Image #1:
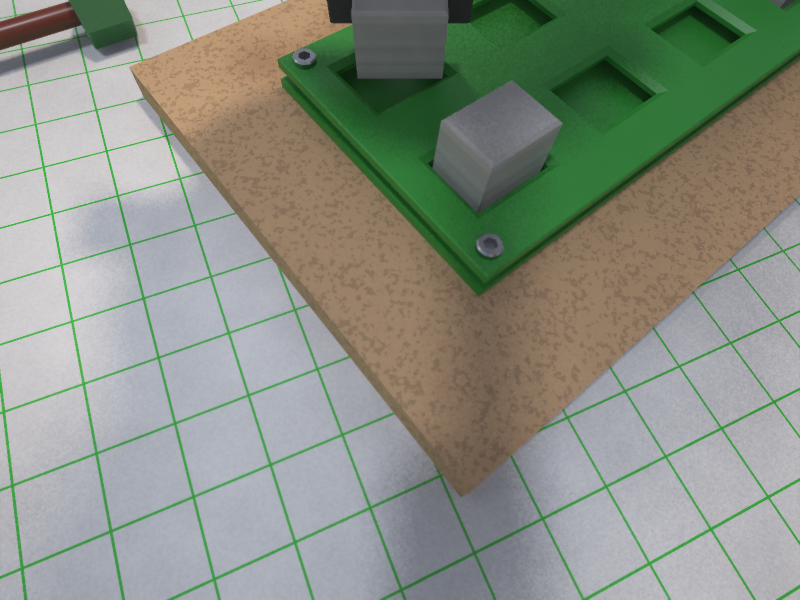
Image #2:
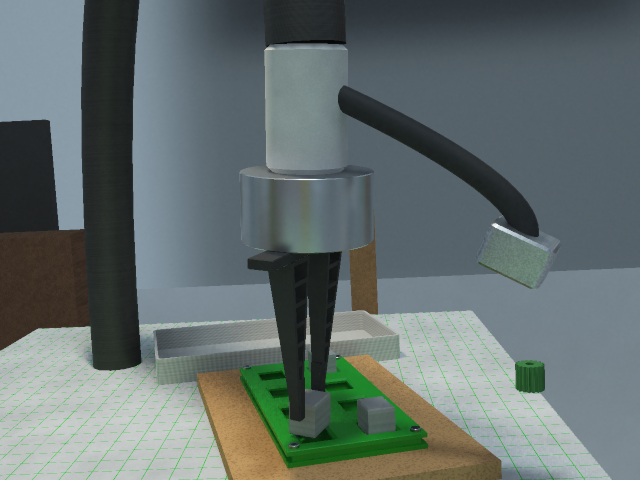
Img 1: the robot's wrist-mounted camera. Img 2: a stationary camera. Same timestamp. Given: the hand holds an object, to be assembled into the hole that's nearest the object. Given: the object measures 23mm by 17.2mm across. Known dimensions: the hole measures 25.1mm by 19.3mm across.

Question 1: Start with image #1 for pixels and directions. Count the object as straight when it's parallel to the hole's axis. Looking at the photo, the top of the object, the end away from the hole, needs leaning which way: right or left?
right
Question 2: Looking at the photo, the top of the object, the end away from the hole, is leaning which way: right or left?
left
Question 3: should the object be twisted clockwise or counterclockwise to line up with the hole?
counterclockwise
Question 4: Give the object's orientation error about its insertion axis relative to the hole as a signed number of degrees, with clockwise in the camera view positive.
39°
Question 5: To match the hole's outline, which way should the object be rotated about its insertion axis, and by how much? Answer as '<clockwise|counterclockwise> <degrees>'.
counterclockwise 39
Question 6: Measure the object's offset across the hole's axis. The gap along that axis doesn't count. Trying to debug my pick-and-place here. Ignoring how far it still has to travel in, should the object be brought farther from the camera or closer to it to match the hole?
Closer
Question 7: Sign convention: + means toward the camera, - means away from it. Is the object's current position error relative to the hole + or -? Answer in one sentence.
The error is -.
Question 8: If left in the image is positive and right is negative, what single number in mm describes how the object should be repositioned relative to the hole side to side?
+1.8 mm
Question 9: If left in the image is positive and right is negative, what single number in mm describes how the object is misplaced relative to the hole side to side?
-1.8 mm
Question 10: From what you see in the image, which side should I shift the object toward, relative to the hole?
The left
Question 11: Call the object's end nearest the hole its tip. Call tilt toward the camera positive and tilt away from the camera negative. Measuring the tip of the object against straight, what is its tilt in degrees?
-5°
